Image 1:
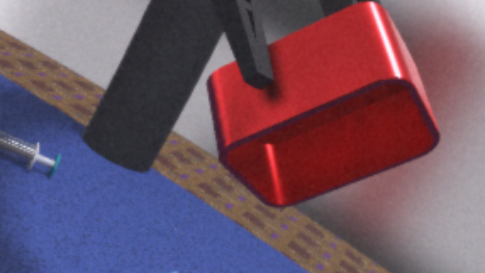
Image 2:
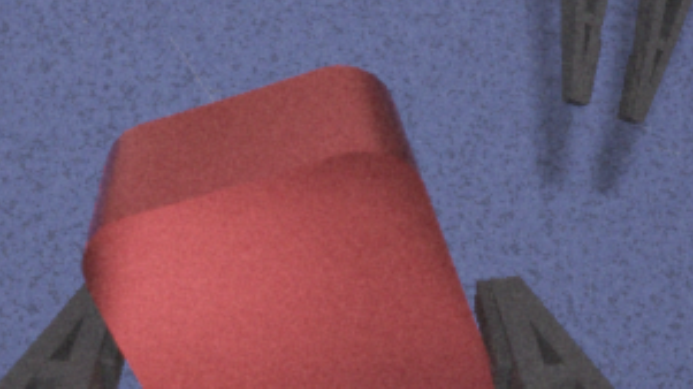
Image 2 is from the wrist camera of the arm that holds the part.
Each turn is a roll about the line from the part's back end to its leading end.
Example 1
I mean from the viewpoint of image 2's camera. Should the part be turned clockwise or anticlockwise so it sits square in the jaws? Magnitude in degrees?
19° clockwise
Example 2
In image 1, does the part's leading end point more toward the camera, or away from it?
Toward
